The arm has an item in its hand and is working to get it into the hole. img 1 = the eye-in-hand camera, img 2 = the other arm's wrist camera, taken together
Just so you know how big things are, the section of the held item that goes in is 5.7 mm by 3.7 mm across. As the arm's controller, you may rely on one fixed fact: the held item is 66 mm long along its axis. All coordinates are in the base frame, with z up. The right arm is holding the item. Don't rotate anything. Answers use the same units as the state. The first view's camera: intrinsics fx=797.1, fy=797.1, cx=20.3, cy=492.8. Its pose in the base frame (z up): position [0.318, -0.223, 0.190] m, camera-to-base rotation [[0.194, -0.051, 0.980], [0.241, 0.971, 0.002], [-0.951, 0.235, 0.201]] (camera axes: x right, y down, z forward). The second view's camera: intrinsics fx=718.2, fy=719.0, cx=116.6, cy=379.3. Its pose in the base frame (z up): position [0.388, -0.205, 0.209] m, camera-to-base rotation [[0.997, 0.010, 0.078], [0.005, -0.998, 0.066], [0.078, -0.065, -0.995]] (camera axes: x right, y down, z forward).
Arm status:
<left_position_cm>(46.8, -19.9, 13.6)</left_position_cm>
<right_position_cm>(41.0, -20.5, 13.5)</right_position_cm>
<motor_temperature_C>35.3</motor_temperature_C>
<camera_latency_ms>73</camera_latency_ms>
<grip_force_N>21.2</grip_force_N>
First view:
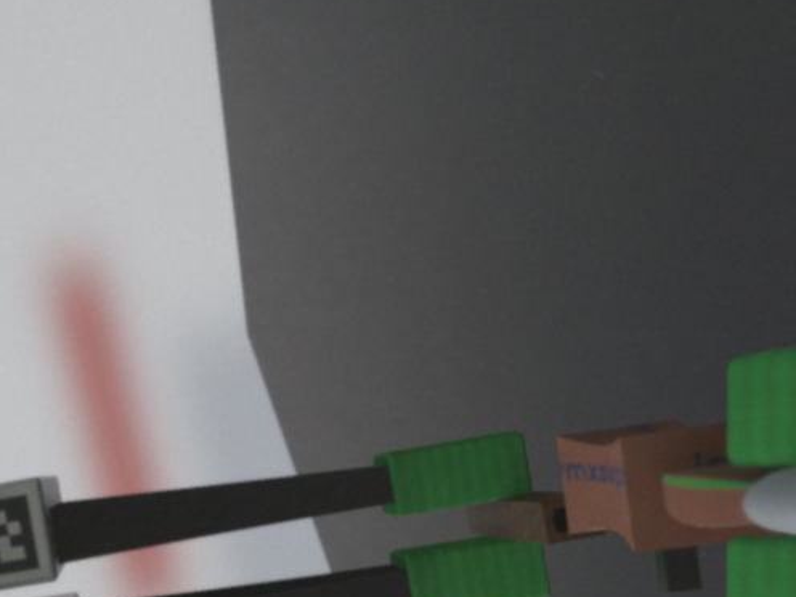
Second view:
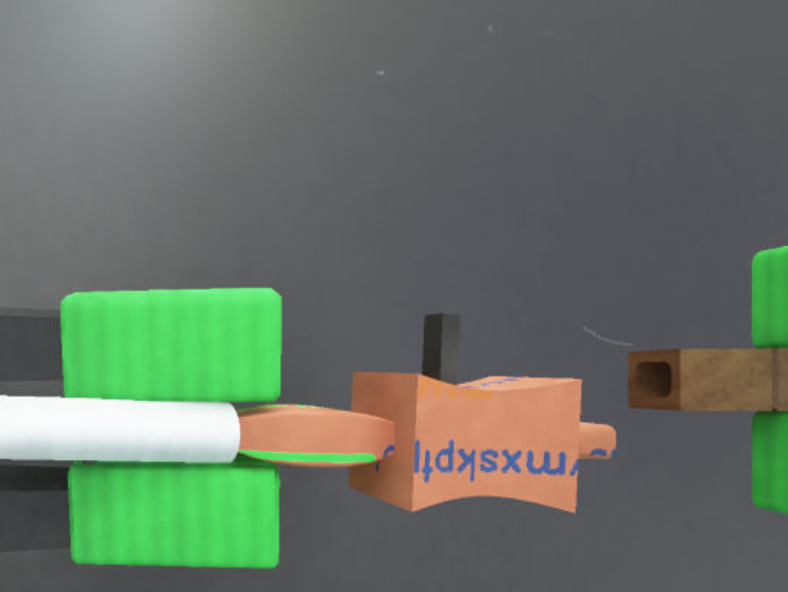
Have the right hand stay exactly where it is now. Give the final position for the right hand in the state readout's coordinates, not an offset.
(41.0, -20.5, 13.5)
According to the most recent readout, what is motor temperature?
35.3 C
